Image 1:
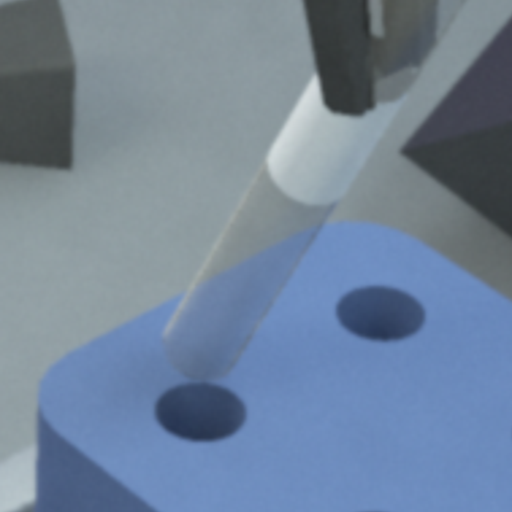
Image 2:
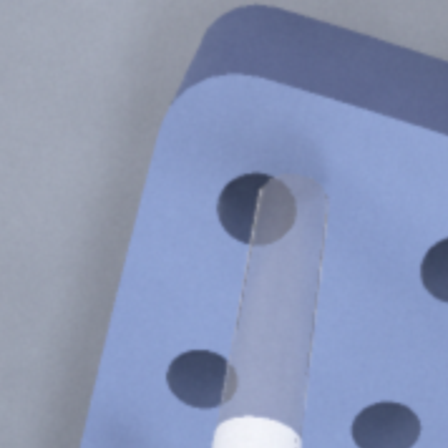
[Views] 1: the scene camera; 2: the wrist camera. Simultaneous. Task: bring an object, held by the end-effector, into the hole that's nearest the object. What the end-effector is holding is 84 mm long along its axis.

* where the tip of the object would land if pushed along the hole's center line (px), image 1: [195, 376]
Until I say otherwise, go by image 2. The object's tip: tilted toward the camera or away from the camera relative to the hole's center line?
toward
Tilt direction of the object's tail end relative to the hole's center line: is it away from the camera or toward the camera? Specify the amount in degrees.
away, 22°
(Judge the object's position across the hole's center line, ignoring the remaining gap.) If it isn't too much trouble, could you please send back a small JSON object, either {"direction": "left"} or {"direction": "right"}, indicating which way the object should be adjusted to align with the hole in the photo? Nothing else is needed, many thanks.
{"direction": "left"}
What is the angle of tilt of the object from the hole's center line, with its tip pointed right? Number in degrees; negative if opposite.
2
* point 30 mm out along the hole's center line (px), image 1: [213, 236]
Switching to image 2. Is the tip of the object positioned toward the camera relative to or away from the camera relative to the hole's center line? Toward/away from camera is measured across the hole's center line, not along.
toward
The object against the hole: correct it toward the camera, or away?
away
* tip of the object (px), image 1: [197, 351]
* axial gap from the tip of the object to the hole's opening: 4.5 mm
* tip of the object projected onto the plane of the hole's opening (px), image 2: [295, 184]
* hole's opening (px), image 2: [256, 209]
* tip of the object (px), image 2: [294, 196]
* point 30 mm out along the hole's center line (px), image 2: [240, 306]
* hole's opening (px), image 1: [200, 411]
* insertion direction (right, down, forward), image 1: [0.02, 0.74, 0.67]
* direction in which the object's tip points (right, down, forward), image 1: [-0.23, 0.50, 0.83]
